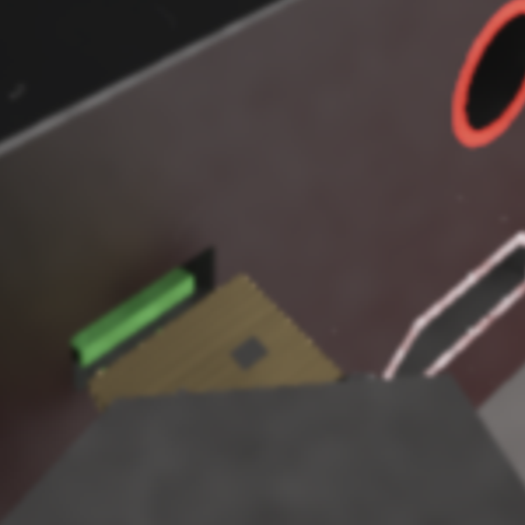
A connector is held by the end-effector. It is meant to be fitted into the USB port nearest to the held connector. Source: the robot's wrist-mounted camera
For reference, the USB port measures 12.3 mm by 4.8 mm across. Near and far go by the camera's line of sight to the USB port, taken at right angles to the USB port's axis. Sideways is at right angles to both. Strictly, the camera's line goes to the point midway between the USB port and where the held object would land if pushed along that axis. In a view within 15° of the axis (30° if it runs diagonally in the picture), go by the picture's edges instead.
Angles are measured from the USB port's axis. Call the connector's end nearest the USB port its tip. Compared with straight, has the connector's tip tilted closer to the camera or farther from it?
Farther from the camera.
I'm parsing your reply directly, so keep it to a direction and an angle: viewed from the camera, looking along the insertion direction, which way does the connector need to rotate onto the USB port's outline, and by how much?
clockwise 14°
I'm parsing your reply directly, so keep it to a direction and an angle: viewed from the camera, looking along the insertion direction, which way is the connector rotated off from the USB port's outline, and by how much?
counterclockwise 14°
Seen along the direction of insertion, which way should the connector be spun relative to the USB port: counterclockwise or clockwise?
It should be spun clockwise.
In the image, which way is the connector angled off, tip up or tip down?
Tip up
